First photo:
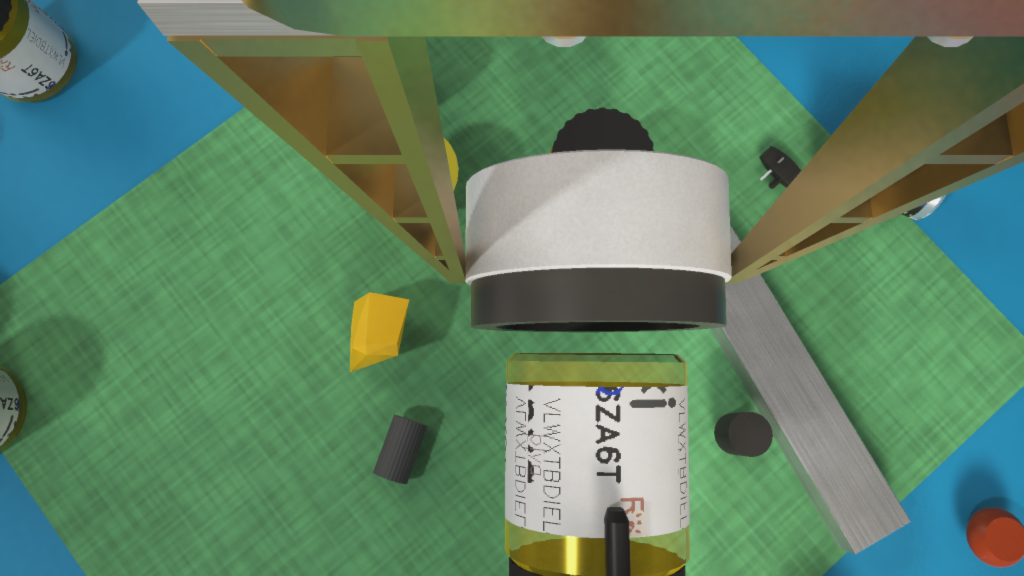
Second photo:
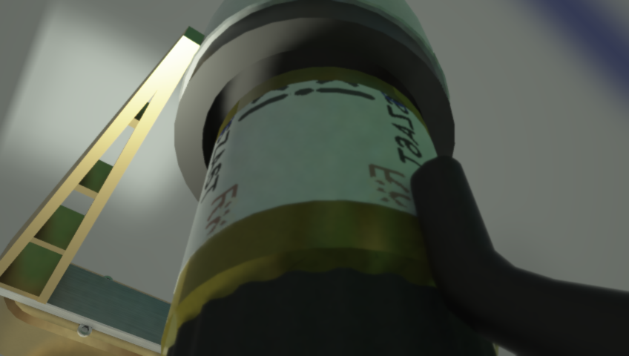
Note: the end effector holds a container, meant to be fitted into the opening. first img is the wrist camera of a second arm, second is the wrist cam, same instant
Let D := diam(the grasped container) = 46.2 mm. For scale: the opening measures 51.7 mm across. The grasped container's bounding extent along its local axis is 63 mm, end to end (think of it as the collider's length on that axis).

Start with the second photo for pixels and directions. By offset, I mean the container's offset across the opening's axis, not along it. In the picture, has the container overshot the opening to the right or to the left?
It has overshot to the right.
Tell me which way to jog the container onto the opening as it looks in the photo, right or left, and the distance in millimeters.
Left, 1.8 millimeters
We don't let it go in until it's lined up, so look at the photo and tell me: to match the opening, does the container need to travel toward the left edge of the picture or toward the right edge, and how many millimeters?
Toward the left edge, 1.8 mm
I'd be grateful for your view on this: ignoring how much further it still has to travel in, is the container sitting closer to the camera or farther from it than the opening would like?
closer
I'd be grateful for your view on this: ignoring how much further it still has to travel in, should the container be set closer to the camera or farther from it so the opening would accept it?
farther
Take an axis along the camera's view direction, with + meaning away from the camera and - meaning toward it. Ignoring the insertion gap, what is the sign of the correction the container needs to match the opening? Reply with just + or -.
+
